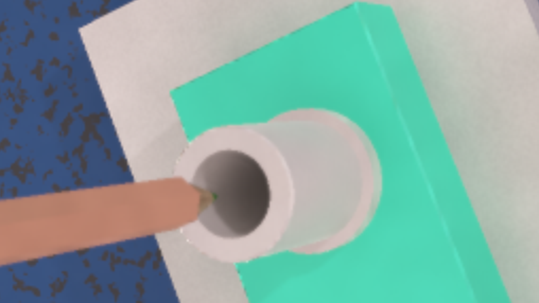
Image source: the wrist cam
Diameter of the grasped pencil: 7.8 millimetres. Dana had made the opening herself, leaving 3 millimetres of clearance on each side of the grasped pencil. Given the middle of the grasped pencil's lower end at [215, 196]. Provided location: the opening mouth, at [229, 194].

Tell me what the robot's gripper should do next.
It's lined up and straight, so slide it straight in.
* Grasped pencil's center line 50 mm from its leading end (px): [21, 229]
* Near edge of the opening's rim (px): [269, 187]
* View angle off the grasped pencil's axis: 28°
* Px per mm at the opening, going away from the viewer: 5.7
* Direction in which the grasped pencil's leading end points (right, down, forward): [0.34, 0.00, 0.94]
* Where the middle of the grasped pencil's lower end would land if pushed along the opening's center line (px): [229, 194]
